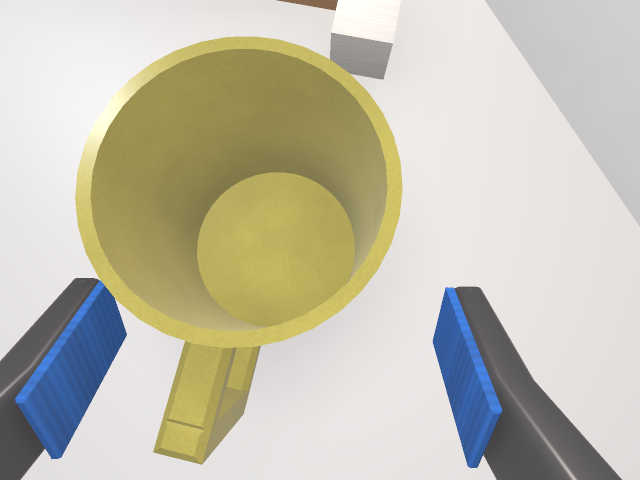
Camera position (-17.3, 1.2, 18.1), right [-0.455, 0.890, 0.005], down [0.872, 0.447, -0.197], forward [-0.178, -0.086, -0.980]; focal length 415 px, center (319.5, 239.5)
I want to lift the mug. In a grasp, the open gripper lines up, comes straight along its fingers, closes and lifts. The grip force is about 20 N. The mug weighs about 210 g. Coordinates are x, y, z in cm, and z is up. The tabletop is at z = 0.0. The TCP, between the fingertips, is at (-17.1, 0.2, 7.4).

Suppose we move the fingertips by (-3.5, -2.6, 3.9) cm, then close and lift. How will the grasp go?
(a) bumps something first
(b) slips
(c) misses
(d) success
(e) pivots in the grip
c

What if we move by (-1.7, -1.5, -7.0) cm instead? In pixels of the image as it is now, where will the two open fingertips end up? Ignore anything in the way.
(186, 262) and (375, 267)

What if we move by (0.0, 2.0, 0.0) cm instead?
(187, 344) and (512, 352)

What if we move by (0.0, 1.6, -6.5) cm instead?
(227, 331) and (427, 336)

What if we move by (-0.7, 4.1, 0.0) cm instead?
(275, 357) and (600, 364)

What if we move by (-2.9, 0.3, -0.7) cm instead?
(195, 222) and (482, 228)

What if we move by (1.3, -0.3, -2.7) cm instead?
(130, 345) and (389, 350)
